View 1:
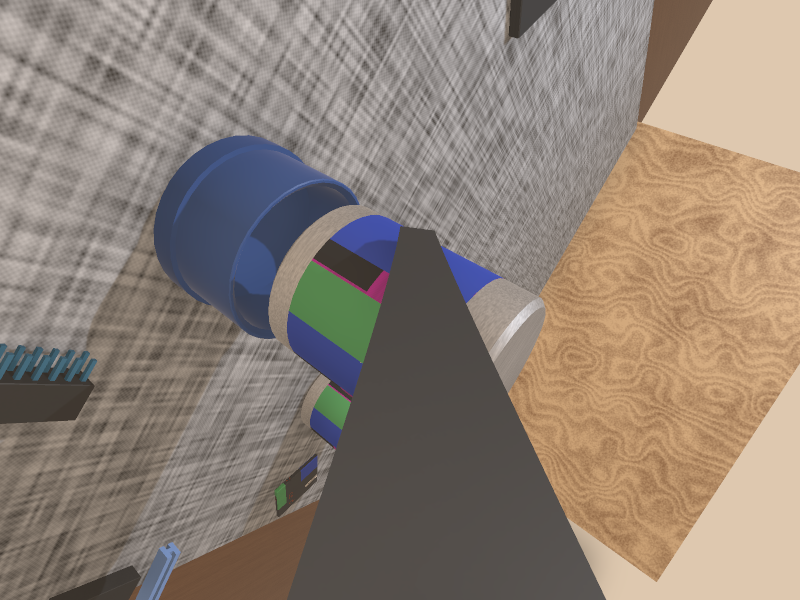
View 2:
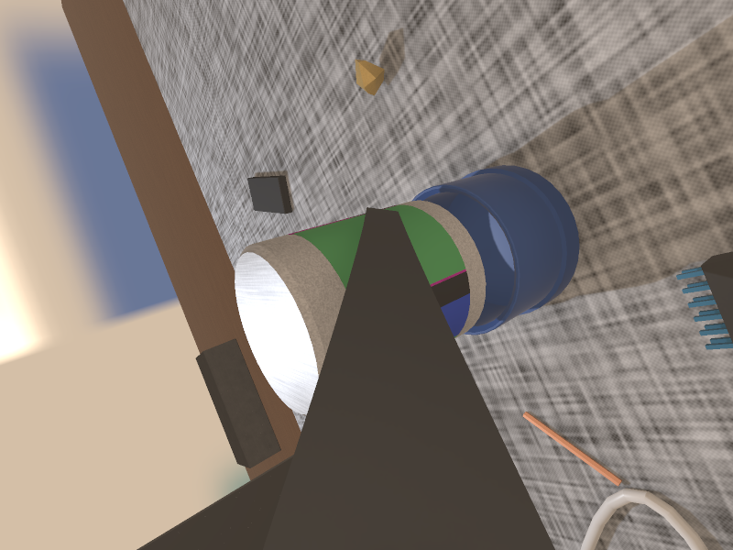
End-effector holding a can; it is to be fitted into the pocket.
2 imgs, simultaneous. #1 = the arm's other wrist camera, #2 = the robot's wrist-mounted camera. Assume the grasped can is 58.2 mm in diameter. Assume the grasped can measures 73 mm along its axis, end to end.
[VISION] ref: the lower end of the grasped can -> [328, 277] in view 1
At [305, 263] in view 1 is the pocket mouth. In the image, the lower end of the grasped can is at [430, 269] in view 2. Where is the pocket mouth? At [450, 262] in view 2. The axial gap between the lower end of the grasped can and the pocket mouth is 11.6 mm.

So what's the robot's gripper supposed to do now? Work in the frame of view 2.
Move the can 0.6 mm toward the bottom of the picture. Then push it straight in.
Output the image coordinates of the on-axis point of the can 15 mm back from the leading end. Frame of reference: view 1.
[358, 296]
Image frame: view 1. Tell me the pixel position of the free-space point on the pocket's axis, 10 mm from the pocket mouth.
[324, 275]
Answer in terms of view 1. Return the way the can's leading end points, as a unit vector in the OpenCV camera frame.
[-0.78, -0.47, 0.41]
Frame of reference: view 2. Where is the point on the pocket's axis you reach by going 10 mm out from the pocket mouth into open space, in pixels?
[434, 269]
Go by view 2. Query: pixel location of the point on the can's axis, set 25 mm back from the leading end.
[384, 288]
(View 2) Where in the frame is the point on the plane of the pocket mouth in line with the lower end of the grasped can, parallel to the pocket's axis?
[448, 261]
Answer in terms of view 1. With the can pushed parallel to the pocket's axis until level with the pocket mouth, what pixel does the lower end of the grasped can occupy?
[306, 263]
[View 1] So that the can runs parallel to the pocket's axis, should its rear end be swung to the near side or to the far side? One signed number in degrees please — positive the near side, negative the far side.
0
